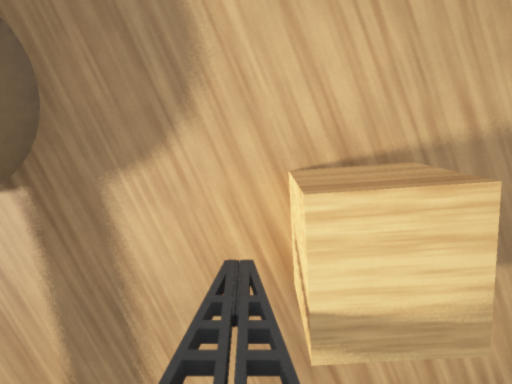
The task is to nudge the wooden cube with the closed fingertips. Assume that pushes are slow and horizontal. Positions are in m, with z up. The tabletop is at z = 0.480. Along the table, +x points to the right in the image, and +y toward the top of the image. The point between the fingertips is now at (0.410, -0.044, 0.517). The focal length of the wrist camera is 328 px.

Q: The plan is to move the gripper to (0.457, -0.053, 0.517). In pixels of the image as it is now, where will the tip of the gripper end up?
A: (352, 286)

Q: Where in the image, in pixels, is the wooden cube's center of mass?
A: (370, 246)

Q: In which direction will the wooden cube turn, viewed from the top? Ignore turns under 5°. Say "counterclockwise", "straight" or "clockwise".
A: counterclockwise
